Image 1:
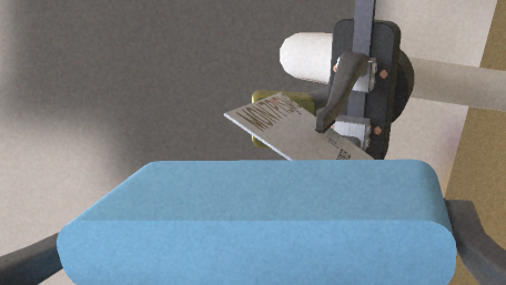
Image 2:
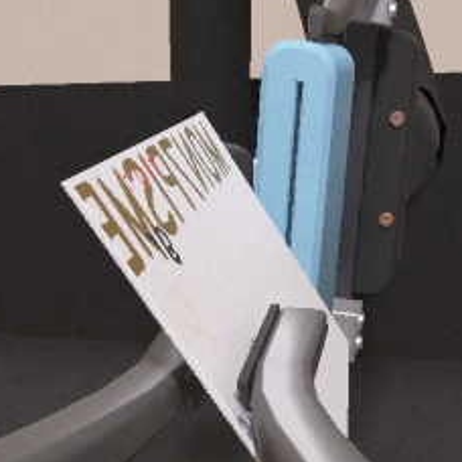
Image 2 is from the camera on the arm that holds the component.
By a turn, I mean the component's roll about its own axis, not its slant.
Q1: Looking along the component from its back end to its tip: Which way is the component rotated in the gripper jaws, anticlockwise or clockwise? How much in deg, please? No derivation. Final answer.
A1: 30.1° anticlockwise
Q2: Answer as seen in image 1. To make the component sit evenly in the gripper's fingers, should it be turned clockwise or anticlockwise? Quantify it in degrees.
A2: 30.1° anticlockwise
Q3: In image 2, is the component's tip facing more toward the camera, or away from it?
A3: Away
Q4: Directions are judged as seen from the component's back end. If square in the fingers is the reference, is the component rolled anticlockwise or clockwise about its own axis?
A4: Anticlockwise
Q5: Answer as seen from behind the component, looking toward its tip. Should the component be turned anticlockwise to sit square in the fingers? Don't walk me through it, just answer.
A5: No
